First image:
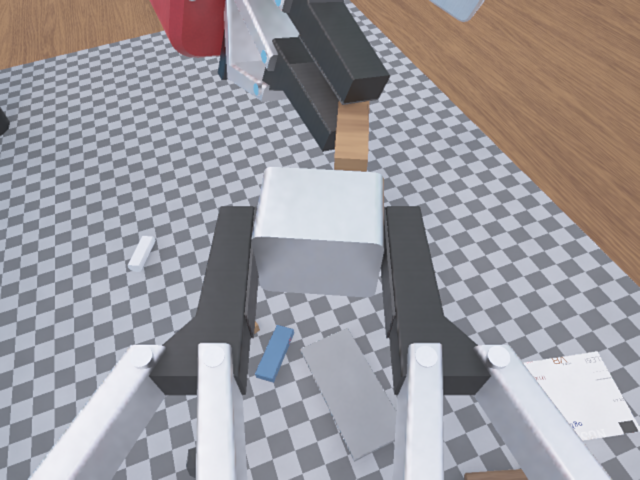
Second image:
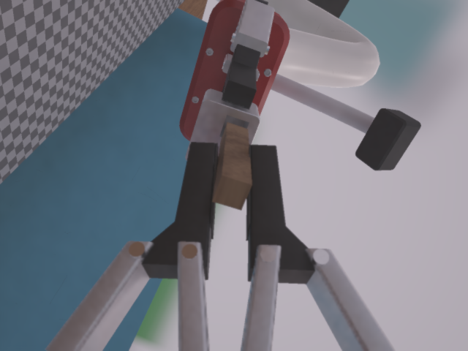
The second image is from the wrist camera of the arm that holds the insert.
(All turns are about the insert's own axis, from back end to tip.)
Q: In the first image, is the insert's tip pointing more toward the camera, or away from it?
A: Toward

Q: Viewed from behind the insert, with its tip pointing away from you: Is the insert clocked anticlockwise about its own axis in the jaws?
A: No

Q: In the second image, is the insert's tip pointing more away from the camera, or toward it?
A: Away
